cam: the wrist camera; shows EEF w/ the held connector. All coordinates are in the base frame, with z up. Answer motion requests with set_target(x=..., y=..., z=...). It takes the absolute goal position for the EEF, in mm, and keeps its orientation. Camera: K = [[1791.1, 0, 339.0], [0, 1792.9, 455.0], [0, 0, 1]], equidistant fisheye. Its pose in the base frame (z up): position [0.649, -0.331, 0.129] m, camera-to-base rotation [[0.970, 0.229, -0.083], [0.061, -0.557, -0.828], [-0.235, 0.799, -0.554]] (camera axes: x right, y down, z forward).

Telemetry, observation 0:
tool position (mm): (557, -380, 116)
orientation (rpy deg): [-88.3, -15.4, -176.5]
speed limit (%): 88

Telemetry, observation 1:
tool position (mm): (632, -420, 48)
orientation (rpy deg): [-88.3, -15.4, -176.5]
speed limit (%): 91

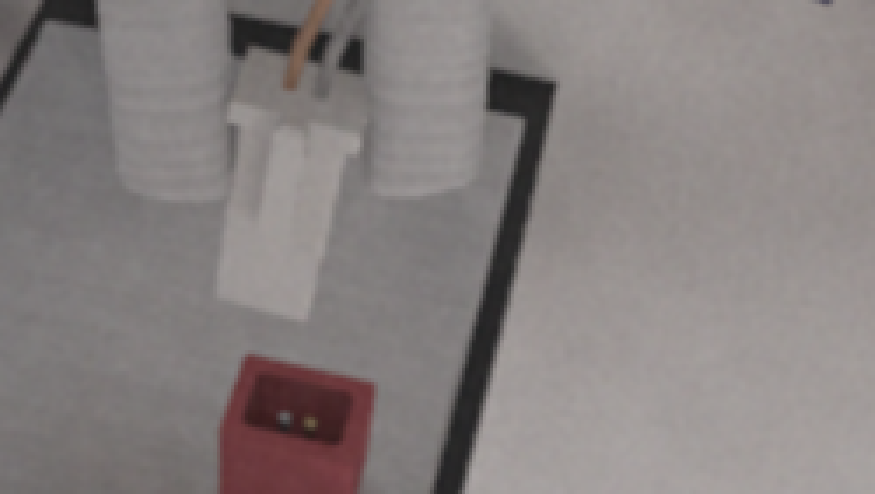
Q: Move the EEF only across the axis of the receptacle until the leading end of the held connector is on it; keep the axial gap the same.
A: set_target(x=636, y=-420, z=53)
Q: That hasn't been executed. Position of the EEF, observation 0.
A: (557, -380, 116)
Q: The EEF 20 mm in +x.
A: set_target(x=652, y=-420, z=48)
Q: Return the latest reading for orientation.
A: [-88.3, -15.4, -176.5]
